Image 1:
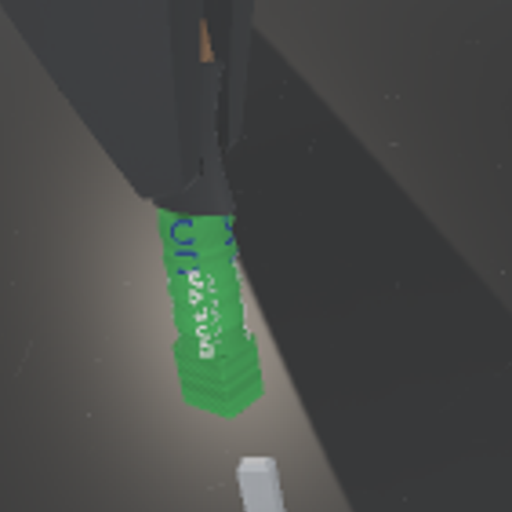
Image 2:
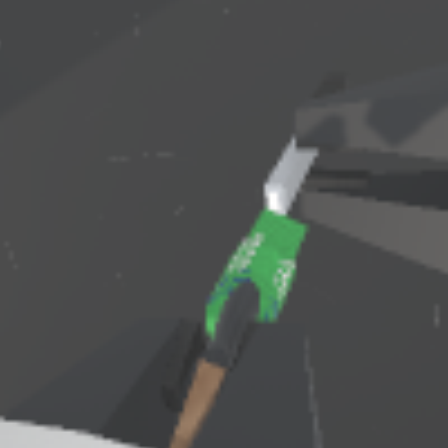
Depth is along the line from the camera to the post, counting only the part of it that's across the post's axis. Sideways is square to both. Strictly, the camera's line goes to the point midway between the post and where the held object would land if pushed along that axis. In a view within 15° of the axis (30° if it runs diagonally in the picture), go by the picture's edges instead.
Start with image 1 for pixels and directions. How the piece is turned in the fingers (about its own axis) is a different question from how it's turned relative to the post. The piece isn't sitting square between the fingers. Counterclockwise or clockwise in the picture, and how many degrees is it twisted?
Clockwise, 25°

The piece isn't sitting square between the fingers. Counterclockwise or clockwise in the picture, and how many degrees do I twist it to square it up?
Counterclockwise, 25°

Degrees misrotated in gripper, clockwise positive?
+25°

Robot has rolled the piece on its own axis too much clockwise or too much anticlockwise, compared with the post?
clockwise

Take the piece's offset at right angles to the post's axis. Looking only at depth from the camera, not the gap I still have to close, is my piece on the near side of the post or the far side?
It's on the near side.

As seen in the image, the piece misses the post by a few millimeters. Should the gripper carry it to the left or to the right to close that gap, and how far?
To the right, 2.9 mm

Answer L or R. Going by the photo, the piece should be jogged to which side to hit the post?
R
